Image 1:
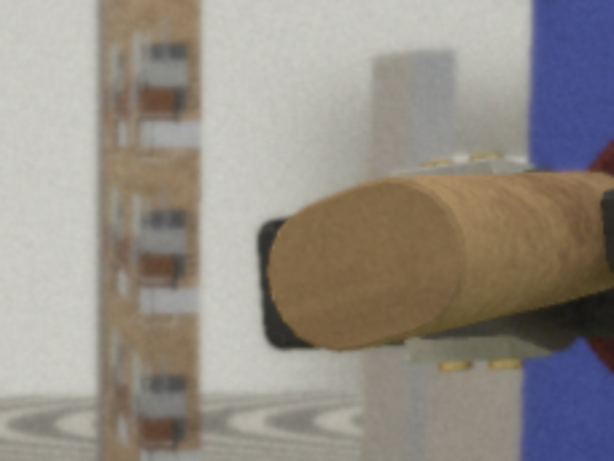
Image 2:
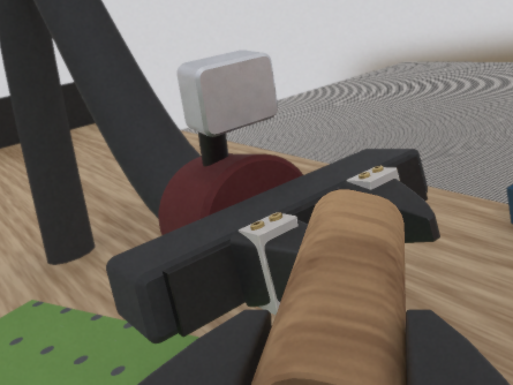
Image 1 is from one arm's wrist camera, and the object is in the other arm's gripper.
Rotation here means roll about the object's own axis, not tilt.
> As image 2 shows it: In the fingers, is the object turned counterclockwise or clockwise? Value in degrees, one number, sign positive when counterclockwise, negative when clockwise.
-13
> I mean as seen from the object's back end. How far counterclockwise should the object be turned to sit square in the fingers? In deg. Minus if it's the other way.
13
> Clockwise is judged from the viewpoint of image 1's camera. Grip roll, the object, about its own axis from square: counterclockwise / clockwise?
counterclockwise
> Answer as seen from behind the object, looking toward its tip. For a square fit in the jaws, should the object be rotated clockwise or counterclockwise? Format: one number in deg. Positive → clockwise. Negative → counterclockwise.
-13
